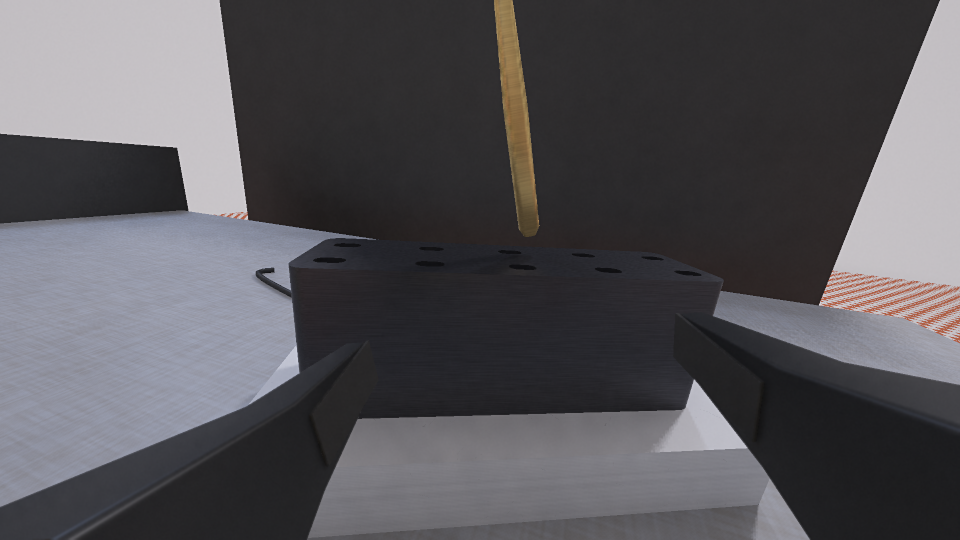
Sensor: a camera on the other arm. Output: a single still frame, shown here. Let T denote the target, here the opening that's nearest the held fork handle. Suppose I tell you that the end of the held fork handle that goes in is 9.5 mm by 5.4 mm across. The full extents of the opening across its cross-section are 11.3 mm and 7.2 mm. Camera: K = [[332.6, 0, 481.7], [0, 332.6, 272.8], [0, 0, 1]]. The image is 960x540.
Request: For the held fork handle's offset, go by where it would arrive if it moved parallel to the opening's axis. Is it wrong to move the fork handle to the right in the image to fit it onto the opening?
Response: Yes
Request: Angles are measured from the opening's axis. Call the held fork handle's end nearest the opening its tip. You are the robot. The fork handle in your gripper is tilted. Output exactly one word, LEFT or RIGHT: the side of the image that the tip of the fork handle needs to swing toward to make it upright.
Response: LEFT
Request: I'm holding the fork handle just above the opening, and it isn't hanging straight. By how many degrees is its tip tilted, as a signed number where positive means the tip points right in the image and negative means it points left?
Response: 12°
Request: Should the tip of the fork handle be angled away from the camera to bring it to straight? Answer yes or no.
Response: no
